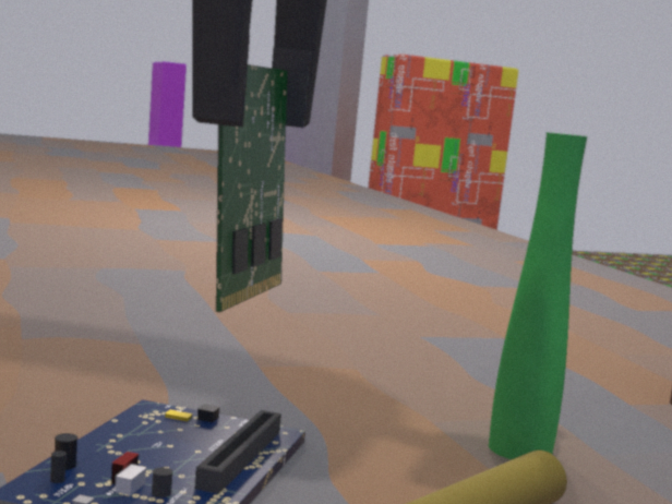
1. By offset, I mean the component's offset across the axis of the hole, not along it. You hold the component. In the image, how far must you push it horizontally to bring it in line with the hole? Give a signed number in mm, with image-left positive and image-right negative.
-0.8 mm
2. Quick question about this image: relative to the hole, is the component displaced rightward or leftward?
It's displaced leftward.
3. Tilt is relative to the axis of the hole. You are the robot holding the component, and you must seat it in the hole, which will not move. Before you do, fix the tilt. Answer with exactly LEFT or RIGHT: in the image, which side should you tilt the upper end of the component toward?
RIGHT
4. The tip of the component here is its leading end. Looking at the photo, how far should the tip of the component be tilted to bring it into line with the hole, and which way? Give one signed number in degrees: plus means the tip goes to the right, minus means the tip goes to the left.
-3.3°
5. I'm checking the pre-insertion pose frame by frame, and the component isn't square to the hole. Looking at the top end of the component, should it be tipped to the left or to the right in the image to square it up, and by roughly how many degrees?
To the right, about 3.3°
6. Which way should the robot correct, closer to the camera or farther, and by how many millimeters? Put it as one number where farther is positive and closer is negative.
-7.9 mm
